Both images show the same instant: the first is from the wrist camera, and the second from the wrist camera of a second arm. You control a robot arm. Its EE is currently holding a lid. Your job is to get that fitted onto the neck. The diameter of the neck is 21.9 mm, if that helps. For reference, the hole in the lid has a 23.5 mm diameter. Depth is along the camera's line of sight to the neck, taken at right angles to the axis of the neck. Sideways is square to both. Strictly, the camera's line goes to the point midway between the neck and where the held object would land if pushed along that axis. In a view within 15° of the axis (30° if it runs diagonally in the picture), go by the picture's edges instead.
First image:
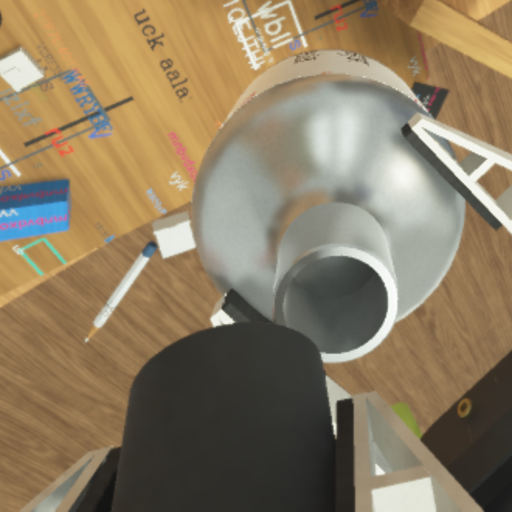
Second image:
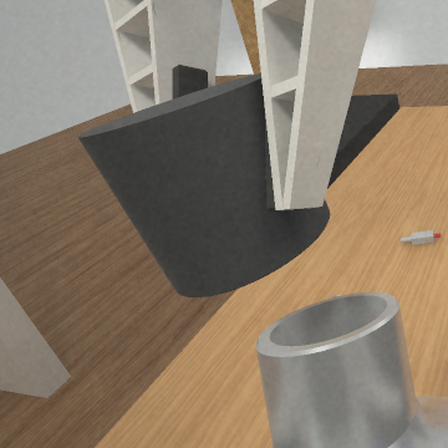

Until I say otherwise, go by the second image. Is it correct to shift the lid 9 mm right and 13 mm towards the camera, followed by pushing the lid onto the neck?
No. Tilt the lid's rear end 14° right and 17° away from the camera, pivoting on its leading end. Then make that move, and slide it straight on.
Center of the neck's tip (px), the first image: [336, 305]
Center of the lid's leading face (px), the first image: [230, 383]
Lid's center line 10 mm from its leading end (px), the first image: [231, 462]
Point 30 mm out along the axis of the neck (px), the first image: [345, 470]
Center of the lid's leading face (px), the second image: [257, 243]
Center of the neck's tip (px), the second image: [330, 317]
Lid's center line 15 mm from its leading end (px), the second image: [218, 170]
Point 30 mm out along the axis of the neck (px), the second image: [298, 131]
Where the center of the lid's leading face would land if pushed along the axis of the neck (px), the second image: [269, 312]
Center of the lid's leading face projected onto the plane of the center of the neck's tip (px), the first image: [242, 326]
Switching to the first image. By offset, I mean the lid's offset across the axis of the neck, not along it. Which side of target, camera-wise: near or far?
Far.
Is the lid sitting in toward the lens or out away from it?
out
